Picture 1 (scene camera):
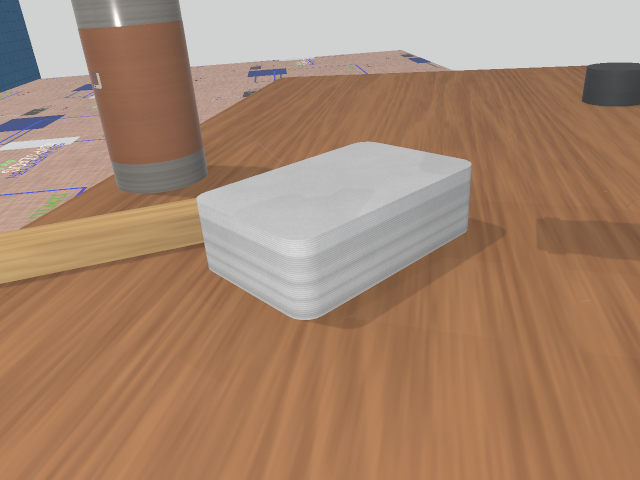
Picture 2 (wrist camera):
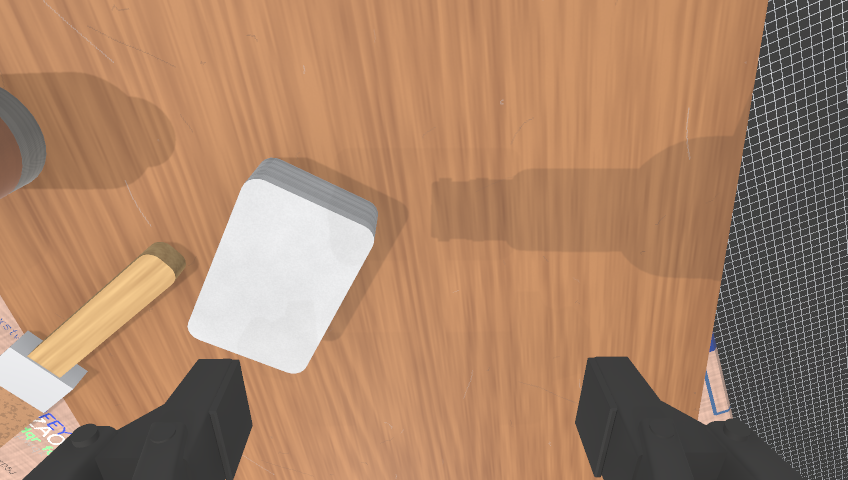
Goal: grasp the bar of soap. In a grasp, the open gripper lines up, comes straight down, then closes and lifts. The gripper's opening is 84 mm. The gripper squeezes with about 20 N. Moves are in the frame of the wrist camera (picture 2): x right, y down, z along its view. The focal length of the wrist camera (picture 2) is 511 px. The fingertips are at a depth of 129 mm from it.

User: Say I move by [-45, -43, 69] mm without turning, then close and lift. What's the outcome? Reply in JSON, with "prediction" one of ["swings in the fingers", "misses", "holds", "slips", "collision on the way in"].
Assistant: {"prediction": "misses"}
